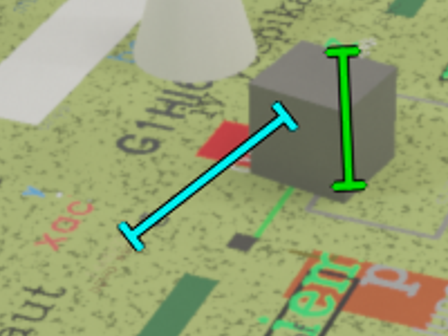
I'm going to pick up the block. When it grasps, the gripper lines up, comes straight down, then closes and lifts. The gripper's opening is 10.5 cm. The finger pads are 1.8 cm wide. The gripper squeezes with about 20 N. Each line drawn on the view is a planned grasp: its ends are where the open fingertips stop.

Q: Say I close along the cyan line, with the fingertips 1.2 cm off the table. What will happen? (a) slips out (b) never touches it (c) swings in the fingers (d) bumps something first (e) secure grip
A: d
